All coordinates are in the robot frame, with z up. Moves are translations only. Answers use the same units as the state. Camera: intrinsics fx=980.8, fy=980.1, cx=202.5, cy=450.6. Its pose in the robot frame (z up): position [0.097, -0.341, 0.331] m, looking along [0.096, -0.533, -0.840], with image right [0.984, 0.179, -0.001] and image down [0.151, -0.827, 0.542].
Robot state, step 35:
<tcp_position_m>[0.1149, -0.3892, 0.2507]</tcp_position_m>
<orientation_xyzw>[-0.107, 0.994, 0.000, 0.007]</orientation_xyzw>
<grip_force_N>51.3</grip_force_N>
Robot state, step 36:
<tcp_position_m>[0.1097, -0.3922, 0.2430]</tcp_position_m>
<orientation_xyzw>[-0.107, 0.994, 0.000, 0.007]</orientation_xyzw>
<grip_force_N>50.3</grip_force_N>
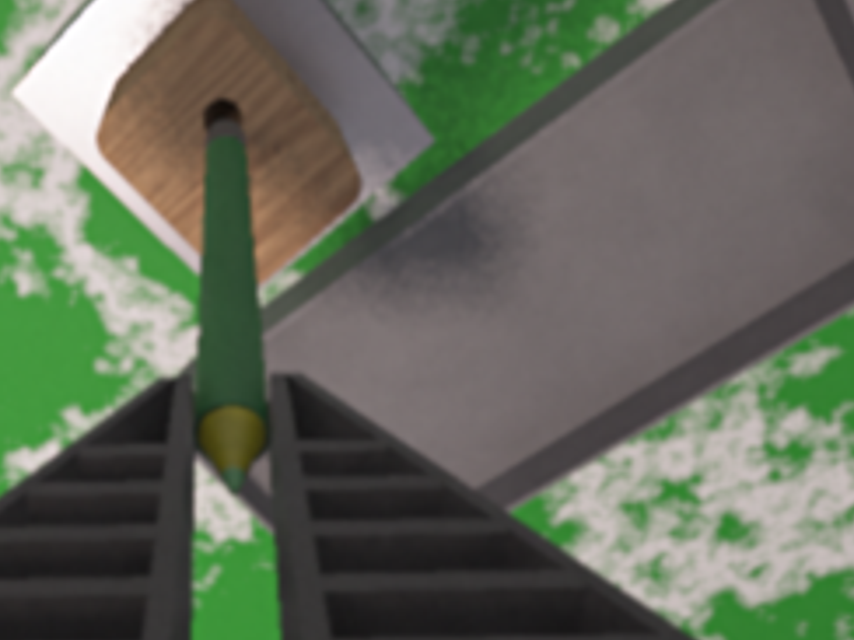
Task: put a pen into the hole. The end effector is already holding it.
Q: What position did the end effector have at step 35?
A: [0.1149, -0.3892, 0.2507]

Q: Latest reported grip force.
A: 50.3 N

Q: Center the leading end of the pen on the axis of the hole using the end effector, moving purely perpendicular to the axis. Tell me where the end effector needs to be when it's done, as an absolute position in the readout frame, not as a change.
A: [0.1092, -0.3917, 0.2430]
